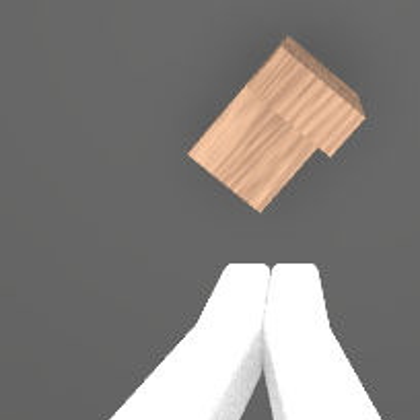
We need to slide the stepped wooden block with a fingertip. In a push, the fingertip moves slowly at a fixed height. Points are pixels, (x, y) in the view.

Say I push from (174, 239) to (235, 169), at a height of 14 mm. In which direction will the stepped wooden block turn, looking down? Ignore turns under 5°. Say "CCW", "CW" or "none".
none
